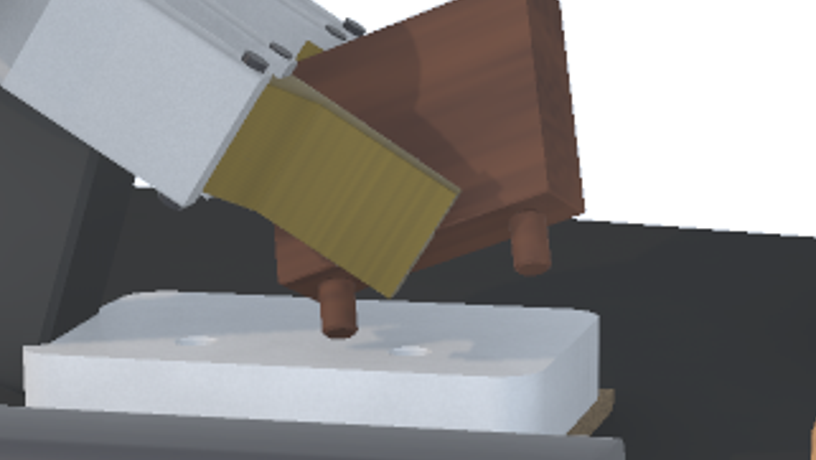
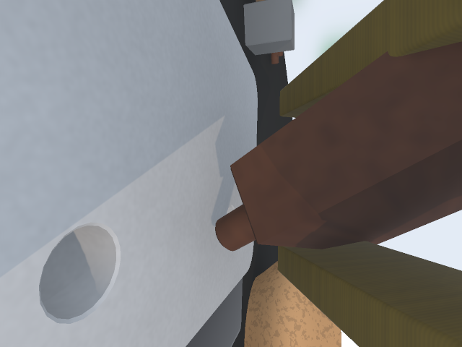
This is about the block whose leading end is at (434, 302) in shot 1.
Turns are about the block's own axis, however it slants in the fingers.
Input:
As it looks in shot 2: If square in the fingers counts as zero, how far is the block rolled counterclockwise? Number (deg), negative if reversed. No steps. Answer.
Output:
-15
